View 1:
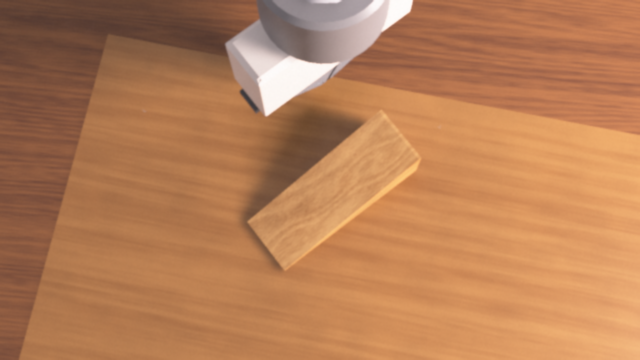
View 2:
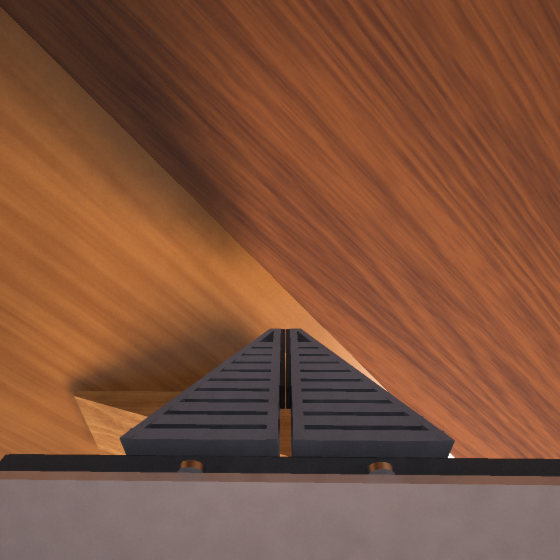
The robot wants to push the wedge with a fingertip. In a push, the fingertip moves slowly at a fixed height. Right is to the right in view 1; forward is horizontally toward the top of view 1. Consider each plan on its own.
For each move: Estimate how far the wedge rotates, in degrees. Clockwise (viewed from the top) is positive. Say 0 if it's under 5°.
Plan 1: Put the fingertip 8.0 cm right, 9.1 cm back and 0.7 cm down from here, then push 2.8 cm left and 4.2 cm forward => -20
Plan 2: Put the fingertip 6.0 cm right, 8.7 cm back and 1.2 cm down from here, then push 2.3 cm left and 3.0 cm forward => -20
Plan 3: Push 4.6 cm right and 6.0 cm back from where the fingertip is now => 32
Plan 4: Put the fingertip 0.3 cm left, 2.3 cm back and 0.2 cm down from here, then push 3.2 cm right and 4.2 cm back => 16
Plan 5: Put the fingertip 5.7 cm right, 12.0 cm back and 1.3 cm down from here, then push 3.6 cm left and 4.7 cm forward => 0
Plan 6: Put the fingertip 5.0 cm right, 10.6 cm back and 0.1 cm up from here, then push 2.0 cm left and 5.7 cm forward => -30
